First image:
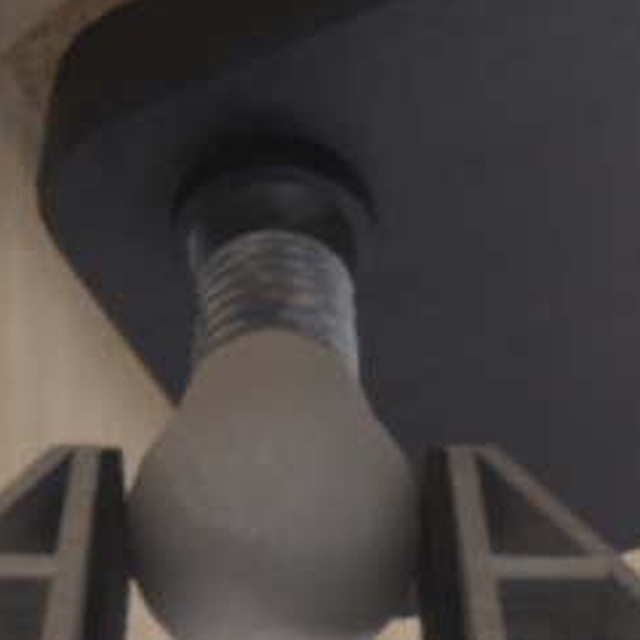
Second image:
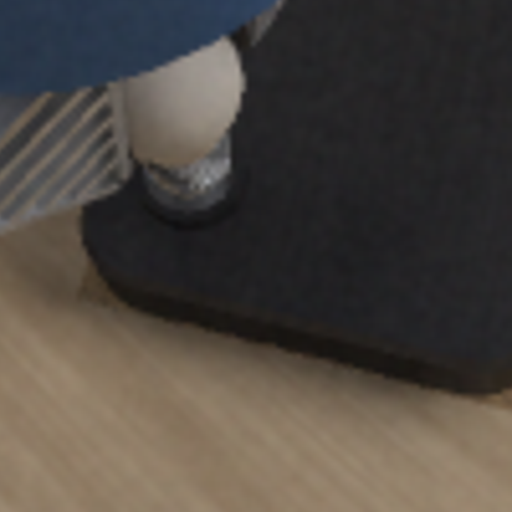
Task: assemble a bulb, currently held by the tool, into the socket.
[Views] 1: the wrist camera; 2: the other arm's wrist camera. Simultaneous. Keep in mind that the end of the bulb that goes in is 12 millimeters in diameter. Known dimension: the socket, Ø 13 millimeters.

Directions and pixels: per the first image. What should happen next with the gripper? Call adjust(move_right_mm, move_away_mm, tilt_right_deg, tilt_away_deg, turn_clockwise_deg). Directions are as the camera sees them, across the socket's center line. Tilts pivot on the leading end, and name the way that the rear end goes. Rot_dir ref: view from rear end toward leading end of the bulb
adjust(-0.1, -0.4, 0, 0, 0)
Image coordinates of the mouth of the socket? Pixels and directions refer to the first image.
(273, 253)
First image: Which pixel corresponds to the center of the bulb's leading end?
(274, 290)
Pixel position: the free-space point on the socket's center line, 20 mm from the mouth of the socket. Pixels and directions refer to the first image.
(272, 434)
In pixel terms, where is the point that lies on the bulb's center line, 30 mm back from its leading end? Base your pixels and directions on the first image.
(273, 591)
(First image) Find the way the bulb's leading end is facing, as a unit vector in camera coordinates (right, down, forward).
[0.00, -0.70, 0.71]
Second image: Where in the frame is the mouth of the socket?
(189, 166)
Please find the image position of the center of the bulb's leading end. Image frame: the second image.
(188, 157)
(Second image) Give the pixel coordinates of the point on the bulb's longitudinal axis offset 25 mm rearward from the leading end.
(161, 82)
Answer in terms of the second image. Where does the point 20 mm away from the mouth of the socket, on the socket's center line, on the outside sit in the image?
(168, 110)
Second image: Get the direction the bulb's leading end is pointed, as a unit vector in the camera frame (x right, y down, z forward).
[0.25, 0.43, 0.87]
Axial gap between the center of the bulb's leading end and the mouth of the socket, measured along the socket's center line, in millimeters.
4 mm
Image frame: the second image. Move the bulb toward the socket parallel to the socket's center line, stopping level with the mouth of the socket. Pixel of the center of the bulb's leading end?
(192, 168)
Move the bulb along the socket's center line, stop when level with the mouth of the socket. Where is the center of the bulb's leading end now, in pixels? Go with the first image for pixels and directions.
(274, 257)
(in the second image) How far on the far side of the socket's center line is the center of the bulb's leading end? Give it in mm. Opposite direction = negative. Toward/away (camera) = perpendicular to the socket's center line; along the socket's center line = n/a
0
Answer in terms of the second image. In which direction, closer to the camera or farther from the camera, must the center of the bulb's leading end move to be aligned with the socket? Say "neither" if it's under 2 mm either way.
neither
